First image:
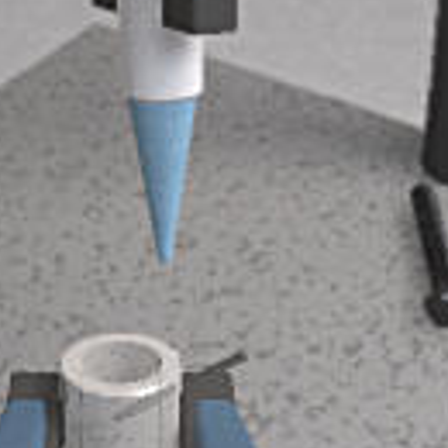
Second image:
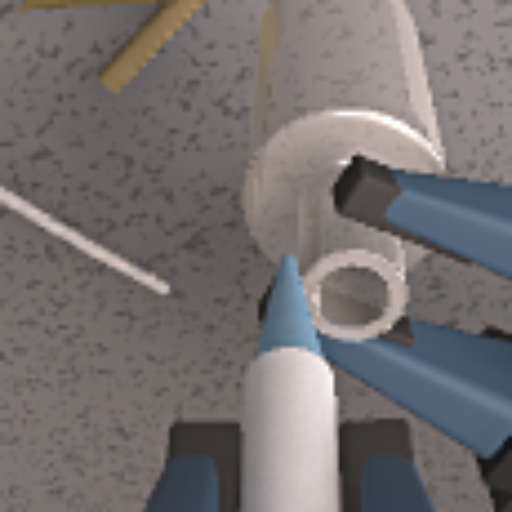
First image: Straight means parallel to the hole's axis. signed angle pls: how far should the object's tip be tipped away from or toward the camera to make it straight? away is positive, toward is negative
-2°

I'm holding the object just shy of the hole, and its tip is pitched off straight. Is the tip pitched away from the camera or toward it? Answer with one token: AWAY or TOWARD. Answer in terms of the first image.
AWAY

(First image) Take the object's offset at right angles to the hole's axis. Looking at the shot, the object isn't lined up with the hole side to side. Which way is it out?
Right

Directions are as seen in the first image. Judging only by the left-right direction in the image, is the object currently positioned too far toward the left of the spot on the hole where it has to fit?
No

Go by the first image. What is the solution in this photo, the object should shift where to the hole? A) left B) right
A

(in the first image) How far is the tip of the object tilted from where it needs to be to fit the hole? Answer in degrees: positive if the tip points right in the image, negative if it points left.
+2°

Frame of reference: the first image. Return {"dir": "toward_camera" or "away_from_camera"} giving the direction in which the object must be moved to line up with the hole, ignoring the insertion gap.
{"dir": "toward_camera"}
